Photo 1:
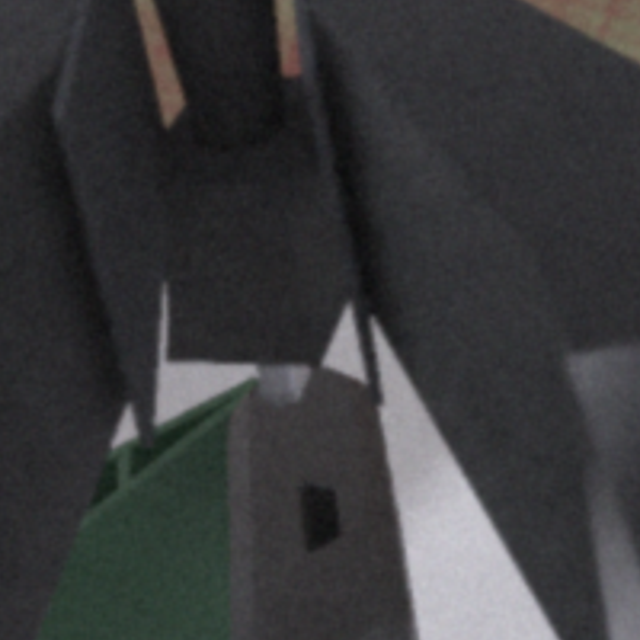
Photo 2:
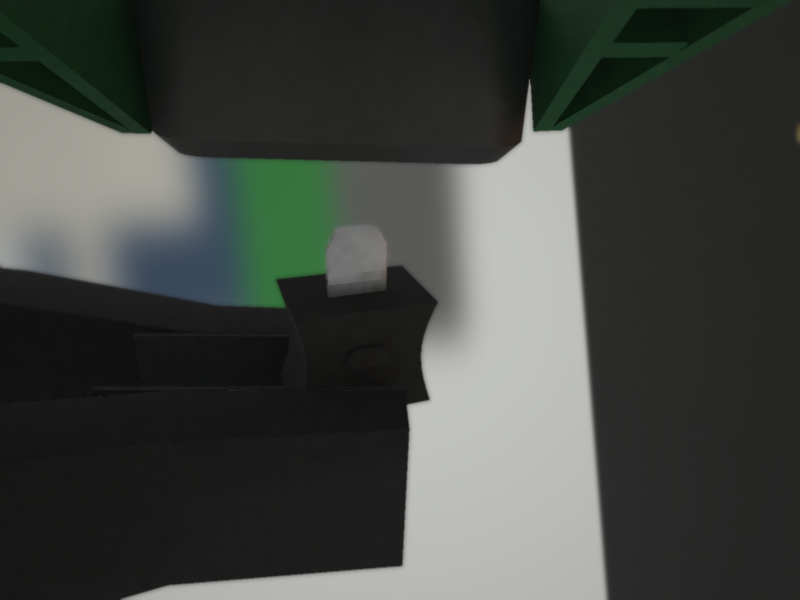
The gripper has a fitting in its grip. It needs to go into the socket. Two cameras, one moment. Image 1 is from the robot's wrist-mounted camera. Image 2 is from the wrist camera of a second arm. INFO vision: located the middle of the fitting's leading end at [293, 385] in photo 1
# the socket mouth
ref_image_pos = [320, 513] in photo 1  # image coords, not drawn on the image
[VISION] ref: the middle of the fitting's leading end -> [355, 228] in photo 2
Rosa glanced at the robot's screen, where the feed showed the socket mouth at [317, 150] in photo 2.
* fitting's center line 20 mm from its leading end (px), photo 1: [248, 162]
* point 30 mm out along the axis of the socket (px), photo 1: [250, 175]
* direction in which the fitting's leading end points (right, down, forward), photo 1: [0.18, 0.93, 0.32]
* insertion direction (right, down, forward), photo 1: [0.19, 0.93, 0.31]
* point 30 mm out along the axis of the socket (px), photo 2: [323, 373]
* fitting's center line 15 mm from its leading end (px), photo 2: [354, 336]
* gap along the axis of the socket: 9 mm
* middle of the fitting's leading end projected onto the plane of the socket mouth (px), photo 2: [355, 152]
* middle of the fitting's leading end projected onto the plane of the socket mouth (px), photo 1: [312, 479]
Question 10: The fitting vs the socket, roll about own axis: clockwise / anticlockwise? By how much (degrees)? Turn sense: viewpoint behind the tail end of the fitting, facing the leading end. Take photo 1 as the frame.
18.4 degrees clockwise
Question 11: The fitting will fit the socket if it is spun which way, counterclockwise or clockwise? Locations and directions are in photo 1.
counterclockwise
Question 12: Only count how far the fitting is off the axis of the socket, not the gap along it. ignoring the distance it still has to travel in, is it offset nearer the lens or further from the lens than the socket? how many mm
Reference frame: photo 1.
further from the lens, 4 mm
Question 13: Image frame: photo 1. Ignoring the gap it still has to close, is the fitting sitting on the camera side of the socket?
No
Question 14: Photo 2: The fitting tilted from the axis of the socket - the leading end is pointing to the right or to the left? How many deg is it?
0.3 degrees right
